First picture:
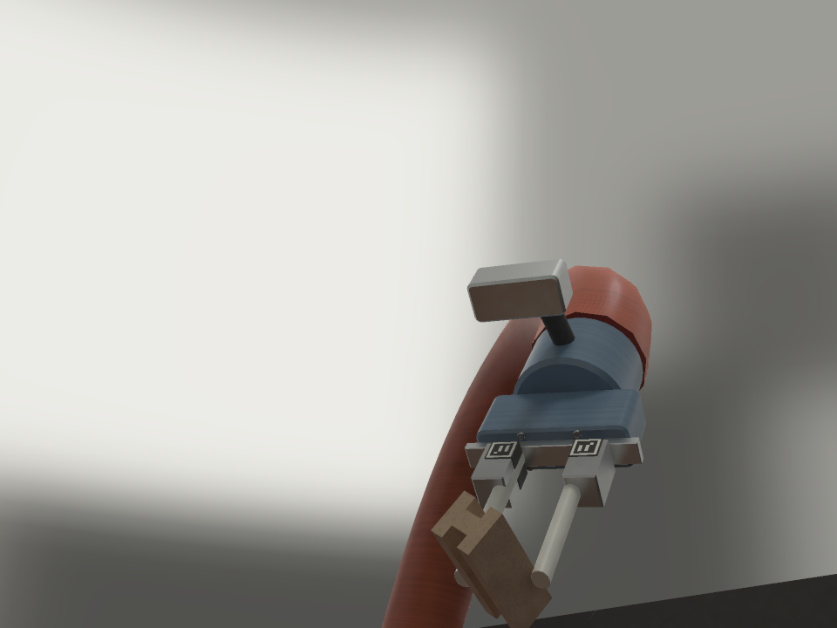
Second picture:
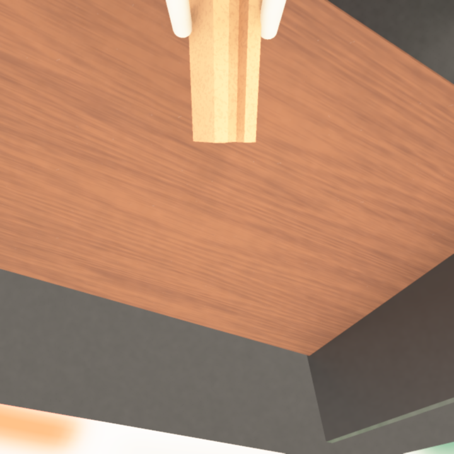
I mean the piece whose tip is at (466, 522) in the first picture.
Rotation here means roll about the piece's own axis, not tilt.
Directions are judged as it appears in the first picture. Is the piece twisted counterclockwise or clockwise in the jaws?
Clockwise

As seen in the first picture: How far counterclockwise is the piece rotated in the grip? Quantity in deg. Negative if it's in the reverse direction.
-30

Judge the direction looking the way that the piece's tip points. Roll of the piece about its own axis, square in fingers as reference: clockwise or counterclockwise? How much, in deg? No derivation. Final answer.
Counterclockwise, 30 degrees
